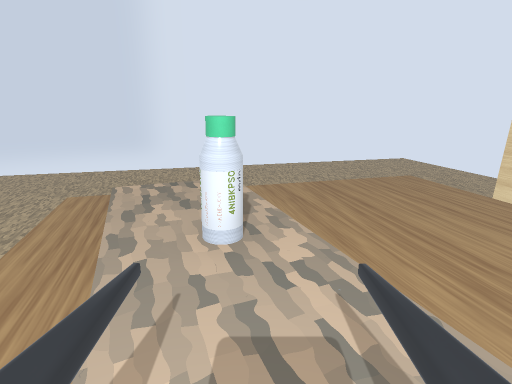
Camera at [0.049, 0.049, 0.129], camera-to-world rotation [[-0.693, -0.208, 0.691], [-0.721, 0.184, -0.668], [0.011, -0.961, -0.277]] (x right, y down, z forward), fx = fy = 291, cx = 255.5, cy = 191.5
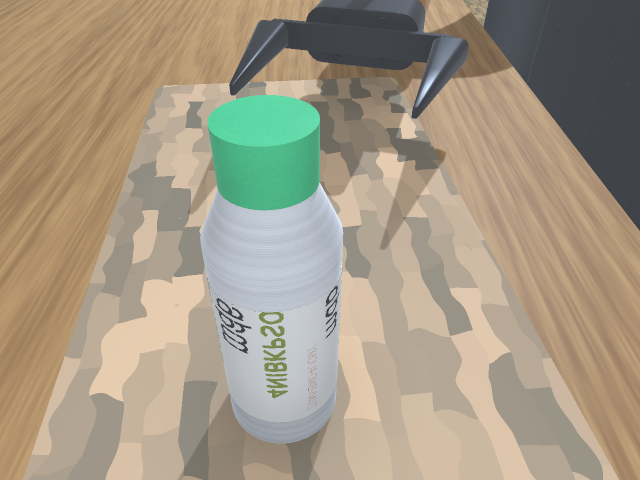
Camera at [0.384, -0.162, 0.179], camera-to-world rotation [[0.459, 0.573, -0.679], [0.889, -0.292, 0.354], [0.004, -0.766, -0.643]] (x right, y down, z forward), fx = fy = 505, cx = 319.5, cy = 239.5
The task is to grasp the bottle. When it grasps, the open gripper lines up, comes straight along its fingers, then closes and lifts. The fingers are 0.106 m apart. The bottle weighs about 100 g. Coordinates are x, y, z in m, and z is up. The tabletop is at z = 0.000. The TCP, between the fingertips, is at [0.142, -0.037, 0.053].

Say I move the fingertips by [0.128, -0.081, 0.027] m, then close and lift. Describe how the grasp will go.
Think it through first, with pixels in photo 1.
Open fingertips: [165, 159] and [276, 160]
Their height above the table: 0.080 m
Way in: clear.
The fingers overlap it by 0.016 m from their tips.
Width at the pads: 0.040 m
Once gripped, the pads press on it about 15° from head-on.
Weight: about 100 g
Center of mass: [221, 186]
The pads can hold that.
Answer: It's held firmly, and lifts cleanly.
